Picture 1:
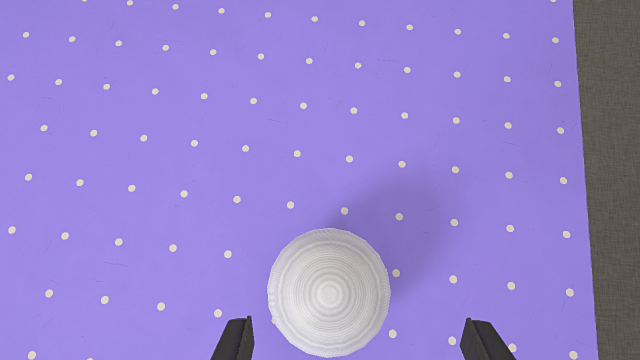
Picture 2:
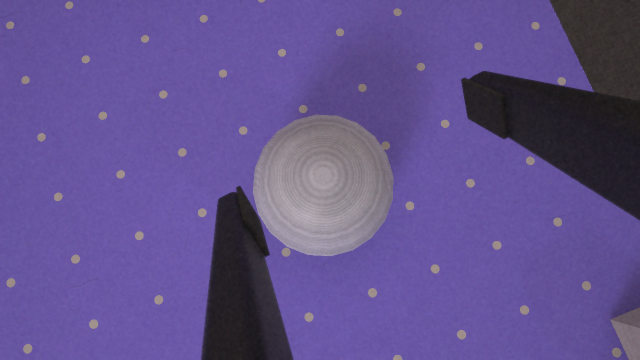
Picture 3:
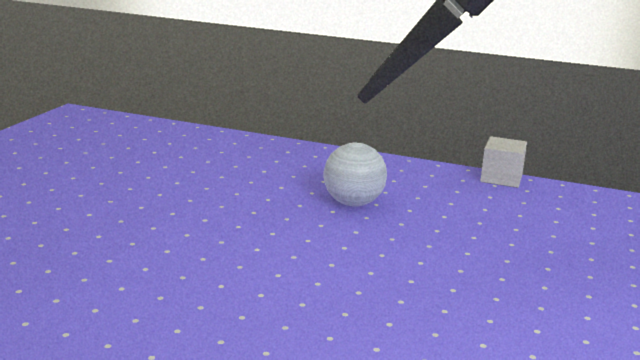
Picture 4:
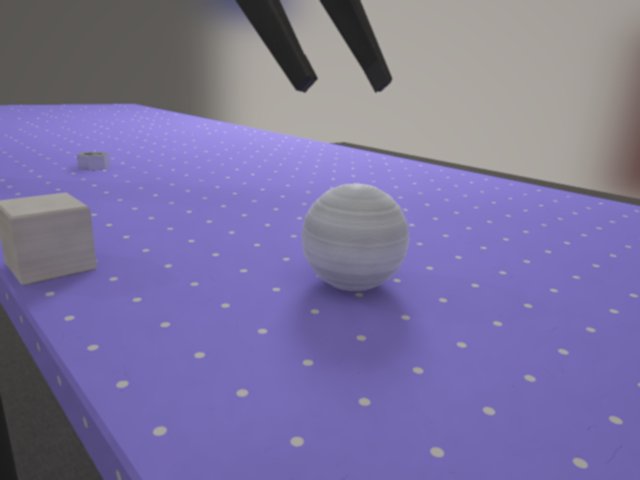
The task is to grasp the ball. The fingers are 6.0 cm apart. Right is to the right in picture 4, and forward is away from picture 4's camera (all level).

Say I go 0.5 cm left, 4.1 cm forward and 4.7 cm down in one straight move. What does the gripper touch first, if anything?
Nothing
